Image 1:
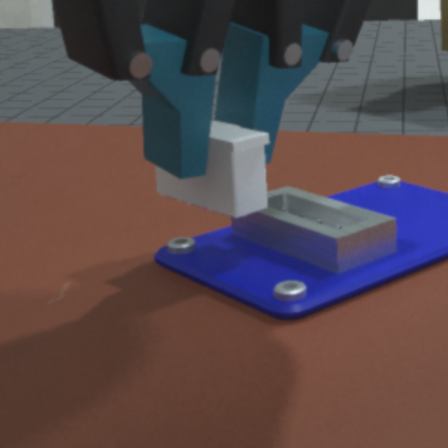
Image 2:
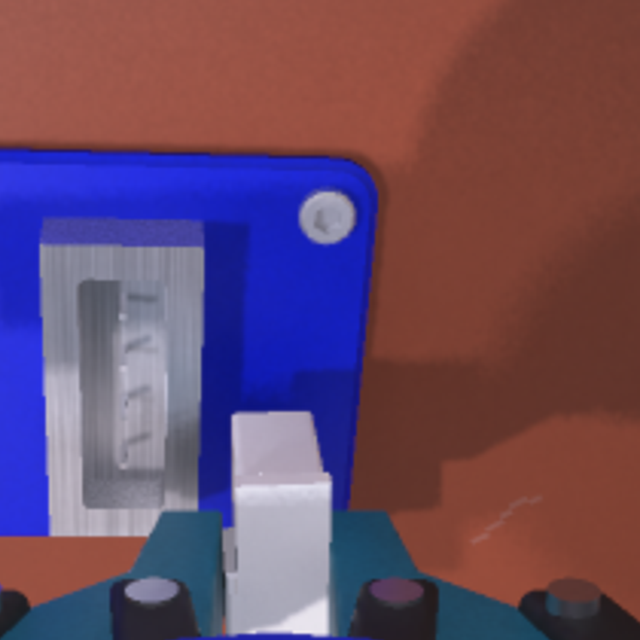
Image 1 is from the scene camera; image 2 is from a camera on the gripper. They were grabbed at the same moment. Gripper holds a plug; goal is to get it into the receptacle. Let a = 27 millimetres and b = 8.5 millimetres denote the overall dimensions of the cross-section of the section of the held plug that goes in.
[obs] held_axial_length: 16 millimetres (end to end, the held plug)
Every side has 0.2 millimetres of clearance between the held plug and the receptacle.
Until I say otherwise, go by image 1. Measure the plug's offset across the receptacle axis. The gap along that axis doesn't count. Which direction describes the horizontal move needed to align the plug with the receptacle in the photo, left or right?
Right

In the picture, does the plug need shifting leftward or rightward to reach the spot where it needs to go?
It needs shifting rightward.

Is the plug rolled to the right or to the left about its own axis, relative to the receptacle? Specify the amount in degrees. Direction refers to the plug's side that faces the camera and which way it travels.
Right, 3.0°

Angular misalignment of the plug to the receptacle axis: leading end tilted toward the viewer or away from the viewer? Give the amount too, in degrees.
0.0°
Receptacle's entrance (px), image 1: (310, 210)
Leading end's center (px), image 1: (210, 200)
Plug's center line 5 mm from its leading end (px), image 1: (209, 177)
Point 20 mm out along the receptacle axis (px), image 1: (306, 117)
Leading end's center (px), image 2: (271, 518)
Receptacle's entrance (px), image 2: (123, 400)
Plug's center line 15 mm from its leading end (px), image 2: (282, 602)
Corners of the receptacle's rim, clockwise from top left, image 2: (77, 279), (167, 280), (164, 509), (82, 509)
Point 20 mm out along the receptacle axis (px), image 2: (119, 504)
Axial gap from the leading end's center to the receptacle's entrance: 3.2 mm
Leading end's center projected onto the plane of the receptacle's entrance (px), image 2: (269, 502)
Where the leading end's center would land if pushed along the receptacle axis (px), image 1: (211, 215)

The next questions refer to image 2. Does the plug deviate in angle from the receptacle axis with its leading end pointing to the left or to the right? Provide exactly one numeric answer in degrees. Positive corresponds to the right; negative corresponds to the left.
0.0
